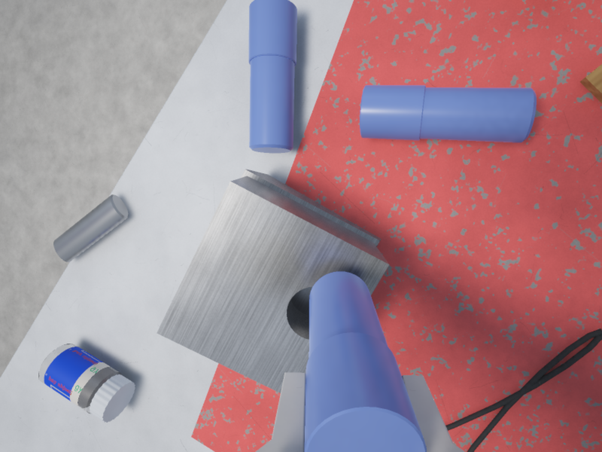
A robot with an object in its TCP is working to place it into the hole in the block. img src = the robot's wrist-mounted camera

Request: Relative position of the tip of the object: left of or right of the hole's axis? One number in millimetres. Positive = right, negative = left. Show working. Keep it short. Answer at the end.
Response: Tip at (339, 298), hole at (315, 313)
Gap along the axis ≈ 9.3 mm
Pushed straight in, it lands at (338, 290)
Its miss has a component of 25.4 px right
Scale that way ≈ 2.08 px/mm
Offset = 25.4 / 2.08 = 12.2 mm
Answer: 12.2

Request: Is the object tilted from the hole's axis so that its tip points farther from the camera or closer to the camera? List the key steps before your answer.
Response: If it were straight, the object would be seen about 21° from end-on
It's seen about 27° from end-on
Its rear end leans 27 - 21 = 6° farther from the camera, so its tip points closer to the camera
Answer: Closer

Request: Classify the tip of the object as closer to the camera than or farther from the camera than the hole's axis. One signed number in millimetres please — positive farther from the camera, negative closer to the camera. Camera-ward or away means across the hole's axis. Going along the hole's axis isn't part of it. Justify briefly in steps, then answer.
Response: Tip at (339, 298), hole at (315, 313)
Gap along the axis ≈ 9.3 mm
Pushed straight in, it lands at (338, 290)
Its miss has a component of 20.5 px closer to the camera
Scale that way ≈ 1.97 px/mm
Offset = 20.5 / 1.97 = 10.4 mm
Answer: -10.4
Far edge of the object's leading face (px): (341, 321)
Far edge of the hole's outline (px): (317, 340)
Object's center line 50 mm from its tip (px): (350, 366)
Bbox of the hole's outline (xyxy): [286, 286, 343, 340]
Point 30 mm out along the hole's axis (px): (315, 343)
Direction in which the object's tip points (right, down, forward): [0.02, -0.28, 0.96]
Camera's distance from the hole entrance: 19.0 cm
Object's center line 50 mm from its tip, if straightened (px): (350, 354)
